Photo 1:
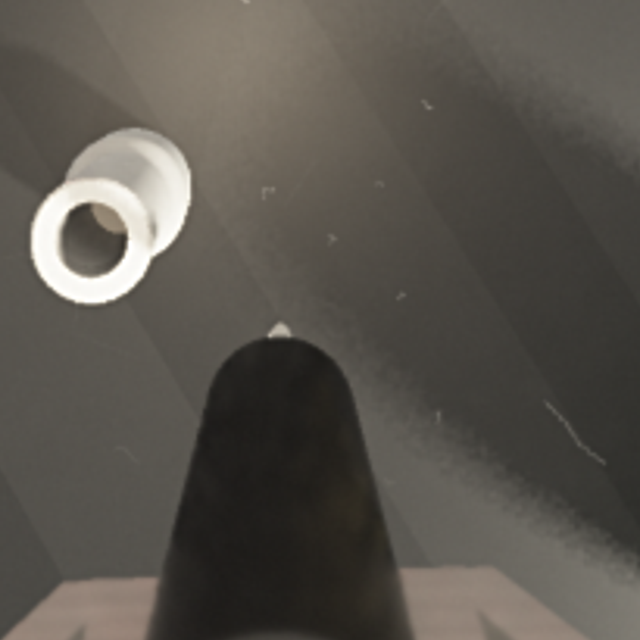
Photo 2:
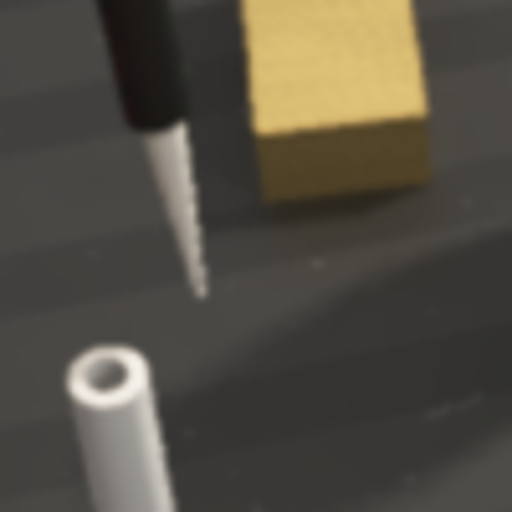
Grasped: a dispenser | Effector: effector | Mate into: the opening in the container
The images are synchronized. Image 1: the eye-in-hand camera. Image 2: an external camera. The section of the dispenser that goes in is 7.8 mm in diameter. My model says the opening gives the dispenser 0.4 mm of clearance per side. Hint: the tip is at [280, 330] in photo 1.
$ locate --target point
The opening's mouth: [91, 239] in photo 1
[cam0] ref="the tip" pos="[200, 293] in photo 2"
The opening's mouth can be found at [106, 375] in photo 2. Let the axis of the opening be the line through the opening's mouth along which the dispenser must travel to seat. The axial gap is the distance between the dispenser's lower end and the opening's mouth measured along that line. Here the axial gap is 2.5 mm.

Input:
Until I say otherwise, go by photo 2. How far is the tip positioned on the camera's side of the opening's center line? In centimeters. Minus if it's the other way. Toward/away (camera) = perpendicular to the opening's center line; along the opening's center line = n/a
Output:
-1.4
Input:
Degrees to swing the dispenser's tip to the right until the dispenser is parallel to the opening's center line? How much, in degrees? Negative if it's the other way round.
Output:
-2.3
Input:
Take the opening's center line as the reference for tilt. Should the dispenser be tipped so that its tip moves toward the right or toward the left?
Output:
Its tip should move toward the left.
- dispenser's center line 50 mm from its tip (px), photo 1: [280, 415]
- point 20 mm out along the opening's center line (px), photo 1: [73, 261]
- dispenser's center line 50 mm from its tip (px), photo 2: [157, 107]
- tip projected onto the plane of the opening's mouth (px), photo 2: [201, 301]
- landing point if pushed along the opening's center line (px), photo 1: [279, 326]
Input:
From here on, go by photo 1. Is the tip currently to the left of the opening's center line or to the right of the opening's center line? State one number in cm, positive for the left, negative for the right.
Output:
-2.2
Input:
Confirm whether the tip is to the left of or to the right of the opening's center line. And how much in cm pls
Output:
right, 2.2 cm
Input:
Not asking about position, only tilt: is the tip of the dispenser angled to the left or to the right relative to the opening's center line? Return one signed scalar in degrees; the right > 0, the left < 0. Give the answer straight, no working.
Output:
+1.7
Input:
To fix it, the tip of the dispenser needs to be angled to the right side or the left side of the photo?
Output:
It needs to be angled to the left side.
